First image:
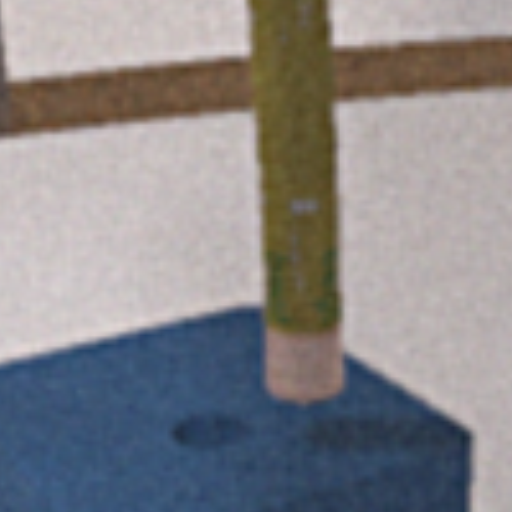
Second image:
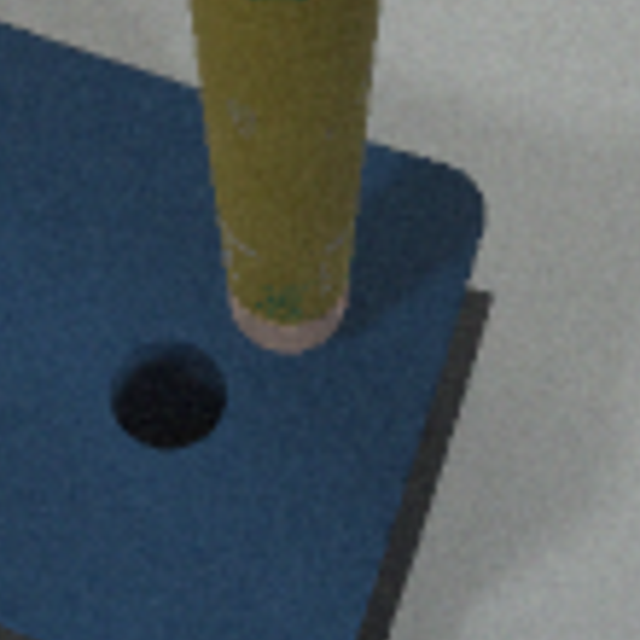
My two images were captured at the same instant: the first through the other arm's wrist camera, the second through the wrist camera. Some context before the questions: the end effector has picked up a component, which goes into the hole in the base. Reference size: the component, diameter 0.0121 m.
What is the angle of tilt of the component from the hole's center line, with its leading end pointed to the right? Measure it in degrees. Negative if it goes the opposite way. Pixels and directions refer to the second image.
0.0
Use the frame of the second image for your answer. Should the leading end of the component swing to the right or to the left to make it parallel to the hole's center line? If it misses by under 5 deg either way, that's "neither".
neither
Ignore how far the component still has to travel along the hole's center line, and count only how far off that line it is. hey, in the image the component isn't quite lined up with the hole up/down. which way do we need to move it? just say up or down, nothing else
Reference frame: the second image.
down
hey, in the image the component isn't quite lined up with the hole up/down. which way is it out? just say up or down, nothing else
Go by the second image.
up
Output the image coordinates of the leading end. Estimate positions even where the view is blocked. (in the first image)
(305, 390)
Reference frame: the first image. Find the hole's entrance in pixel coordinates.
(209, 430)
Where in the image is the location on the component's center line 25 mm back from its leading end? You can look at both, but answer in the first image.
(300, 240)
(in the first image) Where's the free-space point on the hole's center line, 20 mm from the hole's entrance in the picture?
(203, 317)
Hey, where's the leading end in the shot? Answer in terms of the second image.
(288, 300)
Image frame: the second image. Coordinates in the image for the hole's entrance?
(167, 394)
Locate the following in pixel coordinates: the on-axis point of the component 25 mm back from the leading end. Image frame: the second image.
(287, 223)
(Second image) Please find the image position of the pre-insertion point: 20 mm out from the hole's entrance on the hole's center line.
(150, 350)
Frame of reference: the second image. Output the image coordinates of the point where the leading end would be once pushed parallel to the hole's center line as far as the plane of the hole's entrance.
(288, 319)
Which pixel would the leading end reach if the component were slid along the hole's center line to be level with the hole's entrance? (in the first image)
(305, 433)
